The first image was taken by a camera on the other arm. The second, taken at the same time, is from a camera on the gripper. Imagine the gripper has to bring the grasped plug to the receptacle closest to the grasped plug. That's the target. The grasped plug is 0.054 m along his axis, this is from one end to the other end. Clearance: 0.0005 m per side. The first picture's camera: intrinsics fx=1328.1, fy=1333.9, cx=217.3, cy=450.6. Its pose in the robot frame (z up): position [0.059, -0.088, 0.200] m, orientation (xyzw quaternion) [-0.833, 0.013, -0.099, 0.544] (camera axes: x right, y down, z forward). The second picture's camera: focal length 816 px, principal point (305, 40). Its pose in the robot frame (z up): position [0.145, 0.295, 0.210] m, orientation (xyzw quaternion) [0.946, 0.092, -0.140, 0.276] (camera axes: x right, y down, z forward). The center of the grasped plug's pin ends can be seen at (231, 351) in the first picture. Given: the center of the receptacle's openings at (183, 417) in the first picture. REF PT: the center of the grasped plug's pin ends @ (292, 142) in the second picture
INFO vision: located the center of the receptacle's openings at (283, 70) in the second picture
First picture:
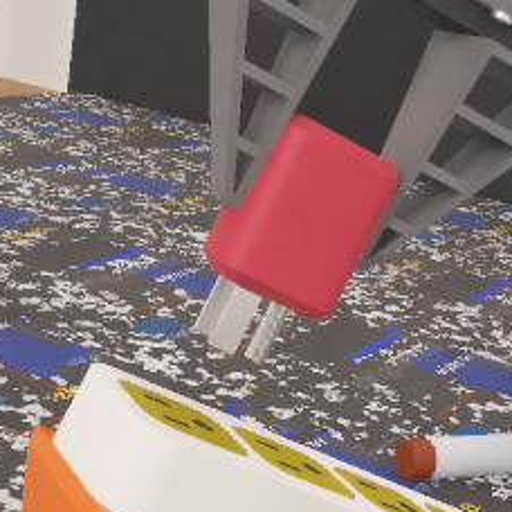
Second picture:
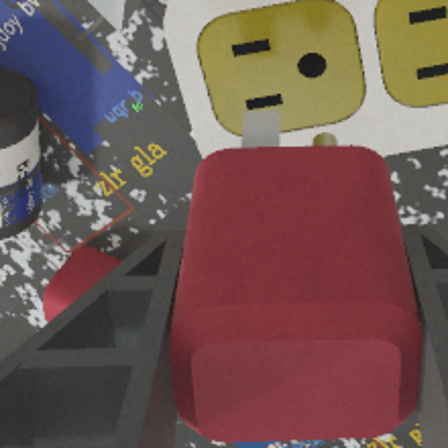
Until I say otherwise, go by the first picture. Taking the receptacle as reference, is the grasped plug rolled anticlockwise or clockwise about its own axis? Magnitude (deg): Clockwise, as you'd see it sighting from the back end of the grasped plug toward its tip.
Clockwise, 10°

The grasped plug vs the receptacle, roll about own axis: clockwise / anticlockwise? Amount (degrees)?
Clockwise, 10°

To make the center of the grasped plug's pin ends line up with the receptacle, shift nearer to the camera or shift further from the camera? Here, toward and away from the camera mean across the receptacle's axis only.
Further

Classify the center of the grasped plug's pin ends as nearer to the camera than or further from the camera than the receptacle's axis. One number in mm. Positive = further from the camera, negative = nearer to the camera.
-3.0

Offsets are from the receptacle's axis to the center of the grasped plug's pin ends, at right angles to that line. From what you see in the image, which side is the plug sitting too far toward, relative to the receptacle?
The right

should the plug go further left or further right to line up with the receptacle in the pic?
further left

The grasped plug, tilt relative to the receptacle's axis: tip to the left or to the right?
Right

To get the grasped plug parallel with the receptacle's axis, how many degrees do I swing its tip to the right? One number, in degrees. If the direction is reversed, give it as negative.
-2
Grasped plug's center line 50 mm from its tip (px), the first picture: (331, 153)
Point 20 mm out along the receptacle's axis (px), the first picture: (223, 343)
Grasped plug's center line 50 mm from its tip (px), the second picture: (296, 367)
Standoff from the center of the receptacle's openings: 19.7 mm
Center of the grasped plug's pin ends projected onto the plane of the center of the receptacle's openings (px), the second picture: (288, 86)
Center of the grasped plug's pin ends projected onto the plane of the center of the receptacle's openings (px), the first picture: (191, 424)

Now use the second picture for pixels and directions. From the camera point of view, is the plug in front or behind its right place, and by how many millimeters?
Behind, 3.7 mm

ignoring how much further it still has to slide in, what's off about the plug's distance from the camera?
it's too far

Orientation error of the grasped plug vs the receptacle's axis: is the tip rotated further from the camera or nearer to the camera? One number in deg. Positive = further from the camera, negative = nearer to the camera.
+1
